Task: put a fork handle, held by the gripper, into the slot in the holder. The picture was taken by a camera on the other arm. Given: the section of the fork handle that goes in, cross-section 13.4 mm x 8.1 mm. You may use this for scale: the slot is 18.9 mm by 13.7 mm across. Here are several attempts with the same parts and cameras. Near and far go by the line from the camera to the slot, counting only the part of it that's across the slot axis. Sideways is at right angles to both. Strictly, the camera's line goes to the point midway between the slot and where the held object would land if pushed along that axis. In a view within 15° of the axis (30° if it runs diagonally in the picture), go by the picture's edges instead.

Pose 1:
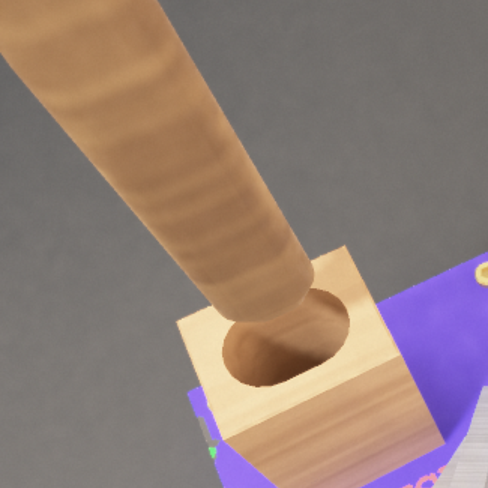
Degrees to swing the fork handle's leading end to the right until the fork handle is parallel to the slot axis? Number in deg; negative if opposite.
0.0
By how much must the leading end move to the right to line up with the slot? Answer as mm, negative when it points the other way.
-1.6
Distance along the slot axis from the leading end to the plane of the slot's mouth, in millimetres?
10.3 mm

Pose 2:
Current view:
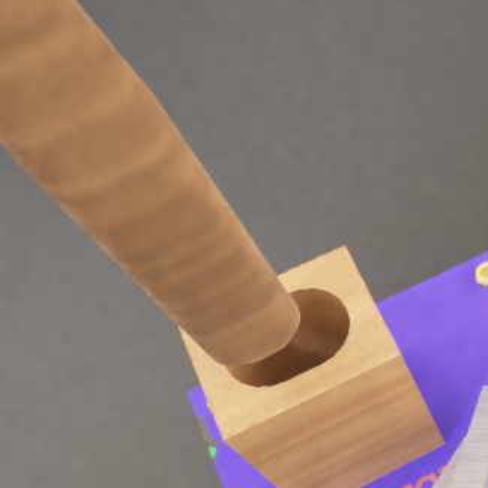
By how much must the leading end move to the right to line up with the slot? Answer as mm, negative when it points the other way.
3.0
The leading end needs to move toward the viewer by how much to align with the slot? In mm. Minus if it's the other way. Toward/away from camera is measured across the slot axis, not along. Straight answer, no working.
-0.3
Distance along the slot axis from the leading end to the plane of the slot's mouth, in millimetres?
2.5 mm

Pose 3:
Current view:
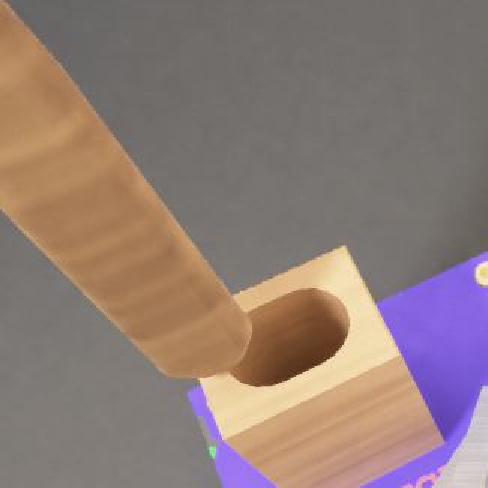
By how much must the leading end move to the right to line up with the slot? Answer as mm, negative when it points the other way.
9.2
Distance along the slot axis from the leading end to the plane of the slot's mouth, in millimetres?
2.5 mm

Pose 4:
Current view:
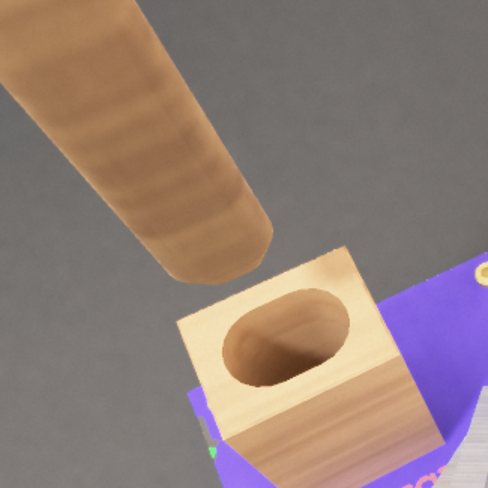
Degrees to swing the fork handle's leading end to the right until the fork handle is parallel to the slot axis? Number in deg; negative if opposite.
0.0
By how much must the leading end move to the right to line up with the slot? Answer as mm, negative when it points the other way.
0.0
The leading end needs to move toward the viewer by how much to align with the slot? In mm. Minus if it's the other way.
0.0
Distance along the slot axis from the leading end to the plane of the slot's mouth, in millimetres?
20.2 mm

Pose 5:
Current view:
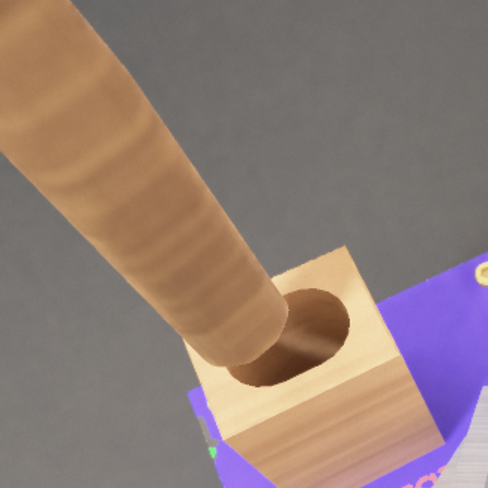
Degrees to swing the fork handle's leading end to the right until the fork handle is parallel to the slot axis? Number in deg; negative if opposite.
0.0
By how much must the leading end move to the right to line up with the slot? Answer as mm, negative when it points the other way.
3.9
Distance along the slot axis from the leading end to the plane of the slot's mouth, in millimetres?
3.3 mm

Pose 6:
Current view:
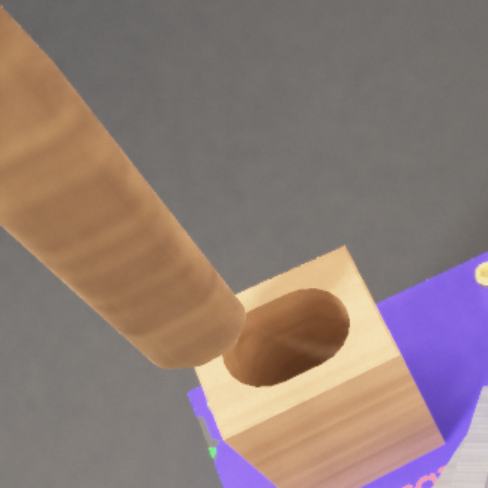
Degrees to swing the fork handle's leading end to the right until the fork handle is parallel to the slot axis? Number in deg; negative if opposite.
0.0
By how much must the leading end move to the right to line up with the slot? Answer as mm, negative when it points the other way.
8.7
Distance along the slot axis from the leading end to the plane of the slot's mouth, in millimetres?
8.1 mm

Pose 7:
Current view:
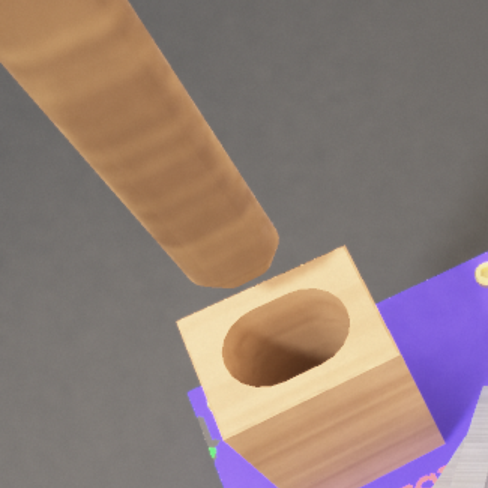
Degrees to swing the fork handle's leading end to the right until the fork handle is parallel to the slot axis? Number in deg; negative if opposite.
-0.8
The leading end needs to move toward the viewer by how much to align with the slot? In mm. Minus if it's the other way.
8.7
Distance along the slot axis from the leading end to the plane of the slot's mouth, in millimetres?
7.1 mm
